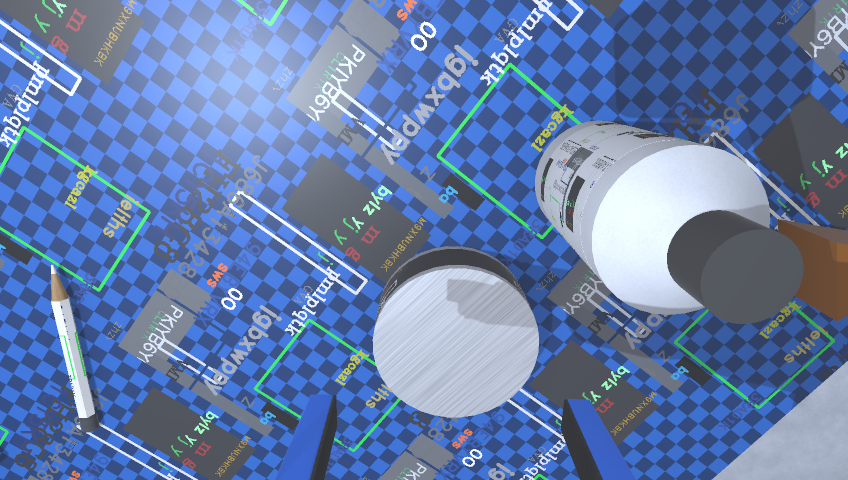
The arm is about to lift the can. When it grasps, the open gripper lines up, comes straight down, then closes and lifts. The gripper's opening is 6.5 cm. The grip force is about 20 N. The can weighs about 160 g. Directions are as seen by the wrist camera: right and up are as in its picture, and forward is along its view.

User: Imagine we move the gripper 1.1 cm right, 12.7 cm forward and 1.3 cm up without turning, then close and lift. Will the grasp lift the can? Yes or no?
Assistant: No

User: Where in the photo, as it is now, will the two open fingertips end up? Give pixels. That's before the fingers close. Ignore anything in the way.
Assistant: (397, 309) and (520, 311)
